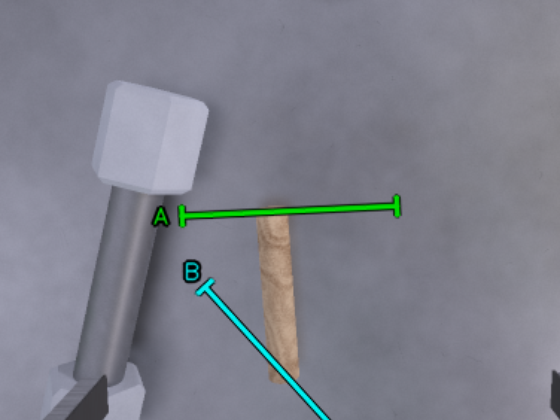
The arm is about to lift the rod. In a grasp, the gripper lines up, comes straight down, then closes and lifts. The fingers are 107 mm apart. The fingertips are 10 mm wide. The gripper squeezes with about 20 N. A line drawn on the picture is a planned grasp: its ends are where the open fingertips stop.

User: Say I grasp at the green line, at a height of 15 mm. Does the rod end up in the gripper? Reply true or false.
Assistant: false
